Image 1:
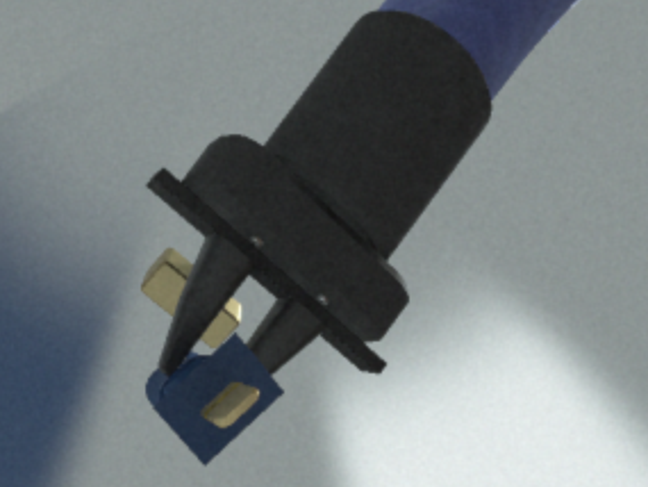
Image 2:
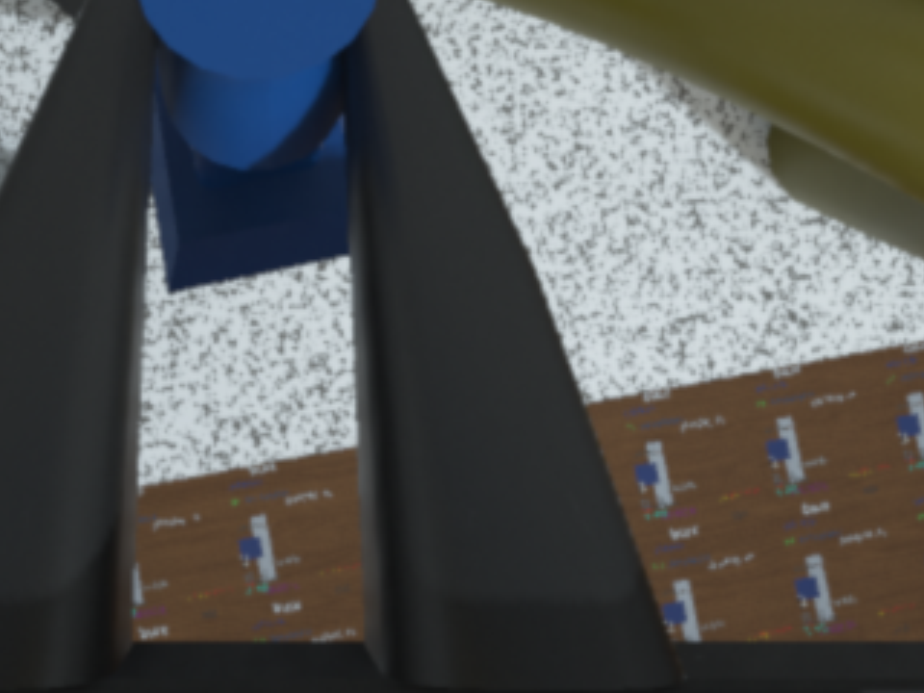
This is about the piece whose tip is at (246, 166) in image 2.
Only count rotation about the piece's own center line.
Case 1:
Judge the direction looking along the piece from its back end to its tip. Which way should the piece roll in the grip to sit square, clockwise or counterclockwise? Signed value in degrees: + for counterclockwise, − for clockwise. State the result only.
-11
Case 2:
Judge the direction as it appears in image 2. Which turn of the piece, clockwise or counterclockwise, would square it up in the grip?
clockwise
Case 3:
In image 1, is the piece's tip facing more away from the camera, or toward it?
toward
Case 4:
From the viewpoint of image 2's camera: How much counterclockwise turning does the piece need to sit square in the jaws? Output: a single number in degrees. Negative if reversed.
-11
